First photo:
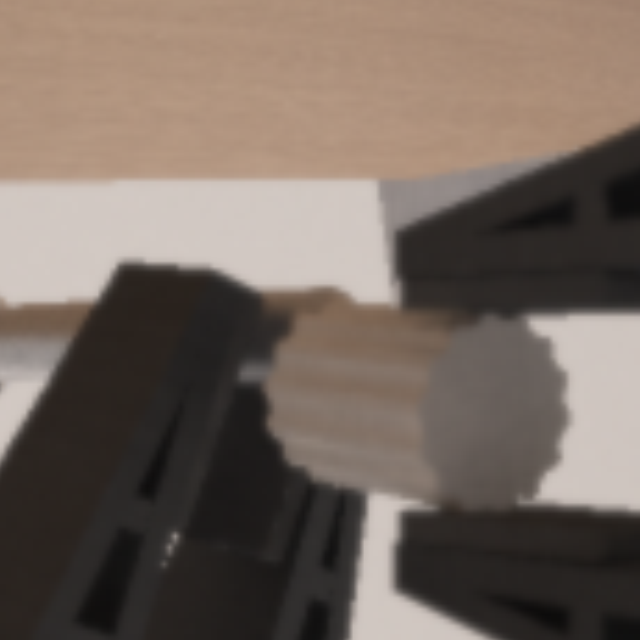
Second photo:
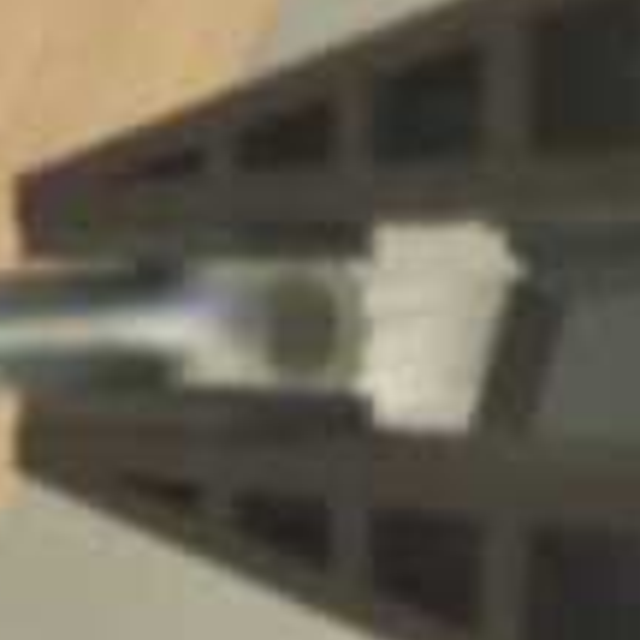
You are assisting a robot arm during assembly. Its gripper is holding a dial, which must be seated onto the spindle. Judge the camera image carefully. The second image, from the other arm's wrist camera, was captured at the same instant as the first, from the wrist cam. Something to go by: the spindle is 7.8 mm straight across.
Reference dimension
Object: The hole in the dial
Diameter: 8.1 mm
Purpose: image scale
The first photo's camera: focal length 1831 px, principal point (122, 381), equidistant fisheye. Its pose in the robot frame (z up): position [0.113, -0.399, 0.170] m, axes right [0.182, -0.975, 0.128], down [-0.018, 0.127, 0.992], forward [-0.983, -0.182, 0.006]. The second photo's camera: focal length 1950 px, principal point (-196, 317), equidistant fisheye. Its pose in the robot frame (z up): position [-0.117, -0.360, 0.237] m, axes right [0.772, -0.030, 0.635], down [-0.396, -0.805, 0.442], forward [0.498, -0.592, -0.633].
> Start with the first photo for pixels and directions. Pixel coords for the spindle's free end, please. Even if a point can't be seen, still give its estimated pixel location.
(342, 336)

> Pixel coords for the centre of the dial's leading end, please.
(340, 391)

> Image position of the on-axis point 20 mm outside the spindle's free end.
(521, 332)

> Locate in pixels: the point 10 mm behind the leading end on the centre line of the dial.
(418, 403)

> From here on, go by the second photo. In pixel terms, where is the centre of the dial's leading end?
(295, 324)

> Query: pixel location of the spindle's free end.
(240, 315)

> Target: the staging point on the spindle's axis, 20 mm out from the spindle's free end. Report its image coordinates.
(393, 303)

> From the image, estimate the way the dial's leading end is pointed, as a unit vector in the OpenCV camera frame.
[-0.83, 0.08, -0.56]

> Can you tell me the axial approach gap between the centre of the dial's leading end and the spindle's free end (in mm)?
0.8

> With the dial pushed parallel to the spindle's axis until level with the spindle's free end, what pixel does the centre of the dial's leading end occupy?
(288, 325)

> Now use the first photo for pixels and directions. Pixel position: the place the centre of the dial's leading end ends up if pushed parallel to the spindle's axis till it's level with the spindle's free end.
(333, 391)

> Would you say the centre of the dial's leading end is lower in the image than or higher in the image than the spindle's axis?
lower

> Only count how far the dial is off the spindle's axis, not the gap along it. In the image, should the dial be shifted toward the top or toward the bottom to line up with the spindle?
Toward the top

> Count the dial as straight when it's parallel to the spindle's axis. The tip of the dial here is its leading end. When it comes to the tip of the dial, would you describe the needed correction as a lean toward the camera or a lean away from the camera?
Toward

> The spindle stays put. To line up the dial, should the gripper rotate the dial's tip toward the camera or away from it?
Rotate the tip 3.7° toward the camera.

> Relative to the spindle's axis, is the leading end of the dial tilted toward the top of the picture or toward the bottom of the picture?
up

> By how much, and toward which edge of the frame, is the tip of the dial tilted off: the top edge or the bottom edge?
4.1° toward the top edge

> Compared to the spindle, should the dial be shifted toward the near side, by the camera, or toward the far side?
Toward the far side, 0.8 mm.

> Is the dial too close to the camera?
Yes.

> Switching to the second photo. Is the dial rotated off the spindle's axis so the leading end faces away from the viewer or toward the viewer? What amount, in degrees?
5.3° away
